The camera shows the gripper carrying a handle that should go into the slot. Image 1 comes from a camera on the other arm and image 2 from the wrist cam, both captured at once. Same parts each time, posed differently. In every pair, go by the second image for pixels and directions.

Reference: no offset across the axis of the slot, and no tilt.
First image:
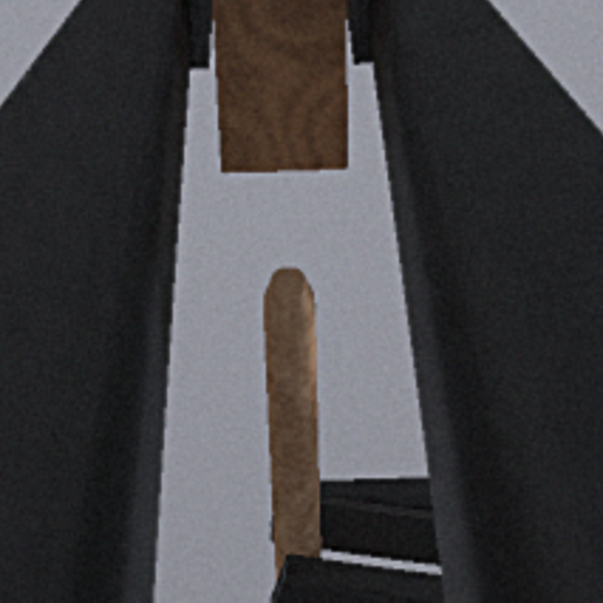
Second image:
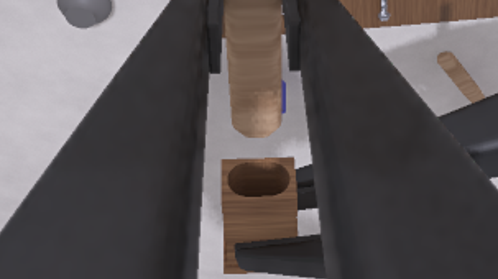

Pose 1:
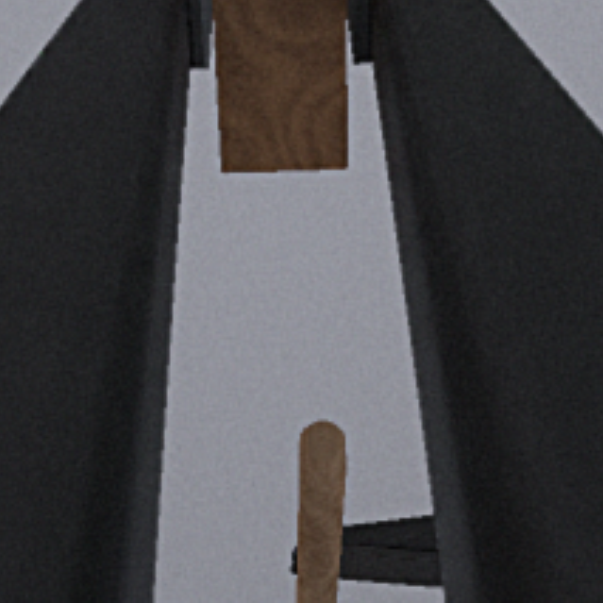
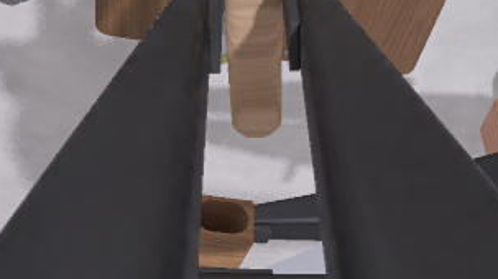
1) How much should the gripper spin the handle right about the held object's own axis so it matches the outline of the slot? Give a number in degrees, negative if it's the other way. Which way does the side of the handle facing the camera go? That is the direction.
-1.8
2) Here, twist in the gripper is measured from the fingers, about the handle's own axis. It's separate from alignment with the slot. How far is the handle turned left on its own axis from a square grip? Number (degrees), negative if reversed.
-1.7
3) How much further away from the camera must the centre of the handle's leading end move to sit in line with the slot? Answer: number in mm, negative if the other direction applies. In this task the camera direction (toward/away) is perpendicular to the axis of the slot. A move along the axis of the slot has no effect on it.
5.0
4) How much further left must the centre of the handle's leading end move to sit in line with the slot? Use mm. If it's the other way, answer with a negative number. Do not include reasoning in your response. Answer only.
-1.4
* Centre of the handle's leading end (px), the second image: (256, 131)
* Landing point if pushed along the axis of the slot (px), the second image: (211, 227)

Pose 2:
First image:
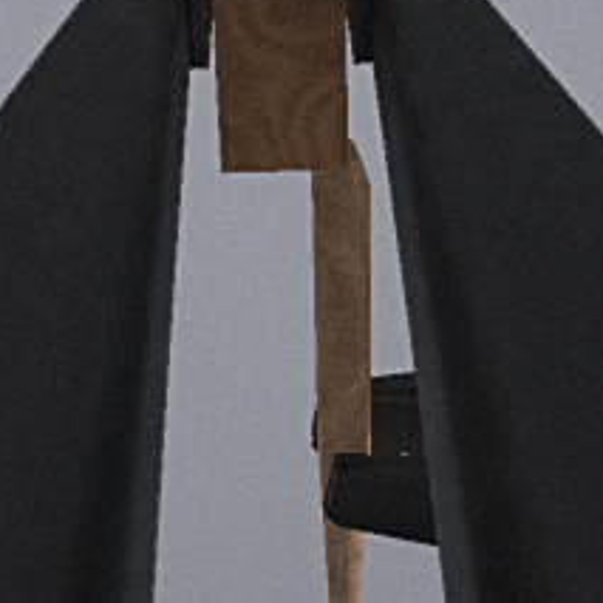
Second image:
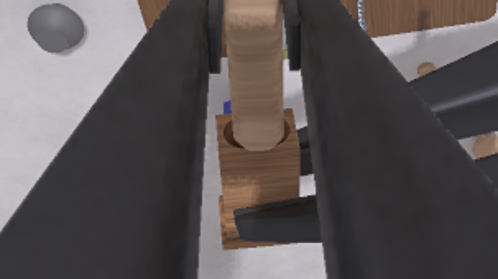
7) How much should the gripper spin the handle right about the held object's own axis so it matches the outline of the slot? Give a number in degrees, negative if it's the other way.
4.2
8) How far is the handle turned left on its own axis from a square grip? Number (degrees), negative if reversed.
0.0
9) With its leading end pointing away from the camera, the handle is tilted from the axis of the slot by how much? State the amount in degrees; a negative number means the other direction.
0.0
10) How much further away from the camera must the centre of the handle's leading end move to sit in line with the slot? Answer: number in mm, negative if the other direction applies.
6.9
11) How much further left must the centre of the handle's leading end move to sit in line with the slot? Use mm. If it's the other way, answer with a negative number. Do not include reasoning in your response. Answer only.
0.5
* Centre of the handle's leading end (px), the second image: (259, 144)
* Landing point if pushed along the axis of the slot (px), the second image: (259, 151)

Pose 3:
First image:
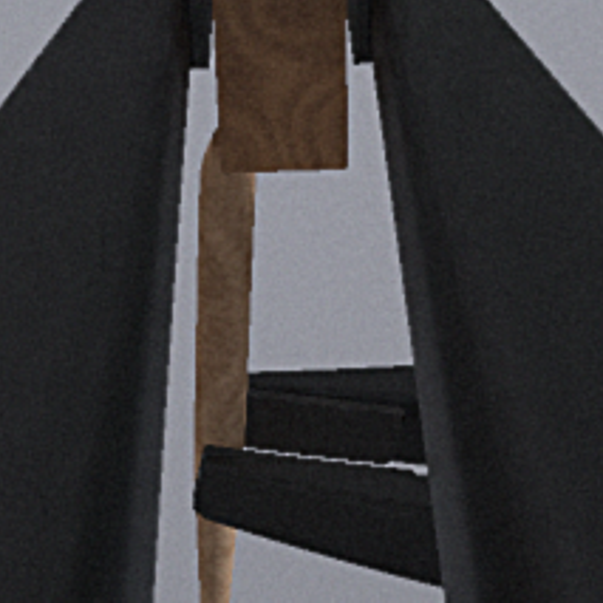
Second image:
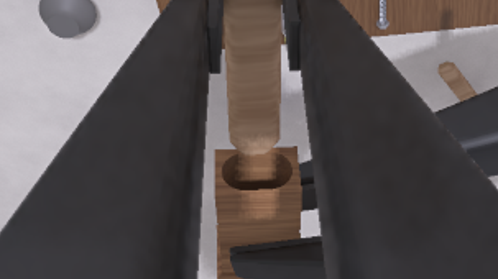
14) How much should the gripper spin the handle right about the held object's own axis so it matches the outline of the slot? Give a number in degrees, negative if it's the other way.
-2.9
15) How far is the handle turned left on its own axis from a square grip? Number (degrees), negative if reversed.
-3.9
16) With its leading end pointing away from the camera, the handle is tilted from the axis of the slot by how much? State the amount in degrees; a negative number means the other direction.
-4.3
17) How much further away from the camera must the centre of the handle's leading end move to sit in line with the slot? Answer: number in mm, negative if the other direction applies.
-6.6
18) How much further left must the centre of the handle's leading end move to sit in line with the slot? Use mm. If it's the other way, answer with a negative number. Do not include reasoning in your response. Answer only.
-0.3
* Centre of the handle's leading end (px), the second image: (254, 148)
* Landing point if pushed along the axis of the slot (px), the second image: (254, 149)

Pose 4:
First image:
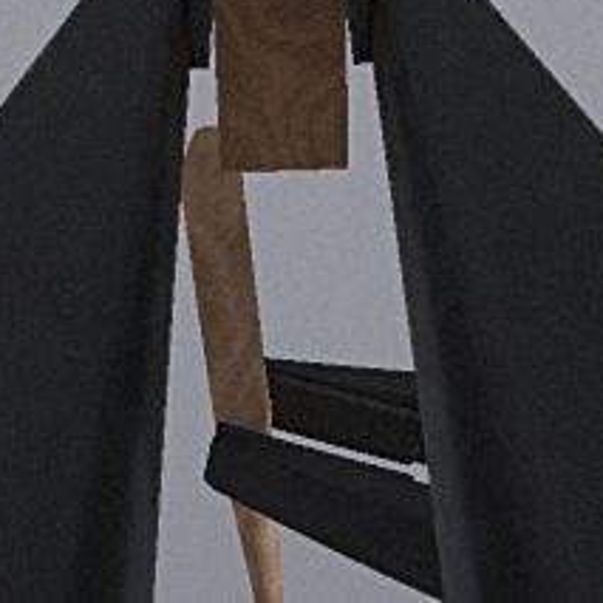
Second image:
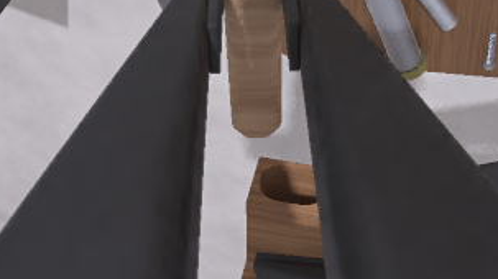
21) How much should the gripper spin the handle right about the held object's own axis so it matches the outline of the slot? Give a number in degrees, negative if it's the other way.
-12.9
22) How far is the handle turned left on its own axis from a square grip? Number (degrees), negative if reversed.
1.2
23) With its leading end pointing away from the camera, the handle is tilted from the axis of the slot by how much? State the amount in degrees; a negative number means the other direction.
3.3
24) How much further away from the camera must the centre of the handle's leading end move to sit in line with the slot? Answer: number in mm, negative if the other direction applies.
-12.1
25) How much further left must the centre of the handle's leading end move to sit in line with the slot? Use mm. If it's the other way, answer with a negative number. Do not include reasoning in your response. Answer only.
-9.3
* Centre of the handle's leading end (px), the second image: (256, 131)
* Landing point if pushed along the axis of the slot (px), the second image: (256, 146)
